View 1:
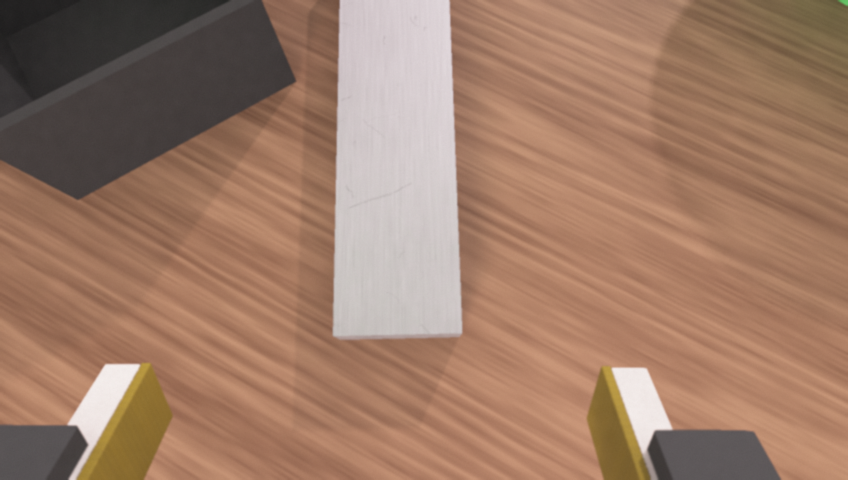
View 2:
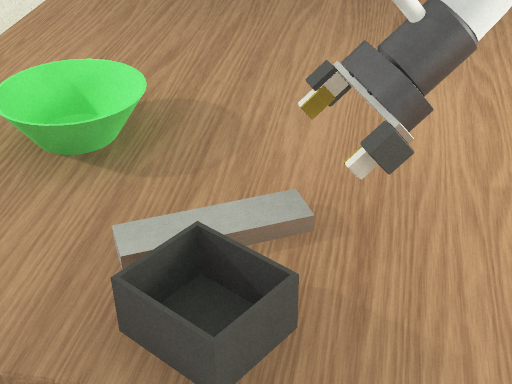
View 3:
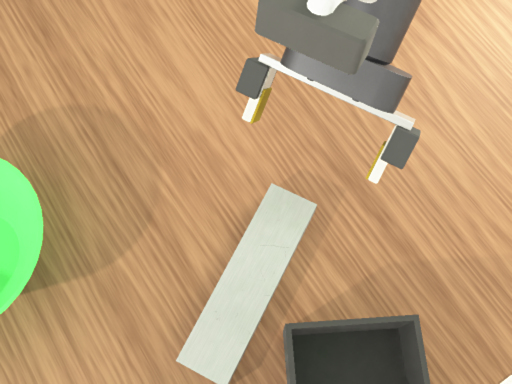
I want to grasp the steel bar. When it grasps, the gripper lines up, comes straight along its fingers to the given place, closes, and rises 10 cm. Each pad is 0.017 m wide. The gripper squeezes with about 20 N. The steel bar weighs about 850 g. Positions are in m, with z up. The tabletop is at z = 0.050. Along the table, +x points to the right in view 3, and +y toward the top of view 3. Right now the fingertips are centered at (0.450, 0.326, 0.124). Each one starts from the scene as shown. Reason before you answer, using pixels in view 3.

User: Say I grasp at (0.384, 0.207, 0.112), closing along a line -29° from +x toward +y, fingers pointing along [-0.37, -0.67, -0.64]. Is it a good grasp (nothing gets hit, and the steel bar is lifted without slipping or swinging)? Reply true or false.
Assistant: Open fingertips: (162, 281) and (277, 346)
Their height above the table: 0.062 m
Way in: clear.
Between the pads: nothing. They close 0.052 m to the side of it.
Answer: false

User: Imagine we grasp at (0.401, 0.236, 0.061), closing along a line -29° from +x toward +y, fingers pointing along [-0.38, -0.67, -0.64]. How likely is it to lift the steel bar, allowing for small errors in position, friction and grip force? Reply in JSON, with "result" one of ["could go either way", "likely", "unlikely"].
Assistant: Open fingertips: (197, 257) and (297, 313)
Their height above the table: 0.011 m
Way in: clear.
The fingers overlap it by 0.019 m from their tips.
Width at the pads: 0.042 m
Once gripped, the pads press on it head-on.
Weight: about 850 g
Center of mass: (250, 280)
The pads can hold that.
Answer: {"result": "likely"}

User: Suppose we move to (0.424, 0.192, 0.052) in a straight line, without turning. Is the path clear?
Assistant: Path of the gripper's tip: (310, 148) to (275, 344)
Height above the table: 0.074 m to 0.002 m
After 0.104 m, a finger hits the tray at (349, 321).
Answer: No.
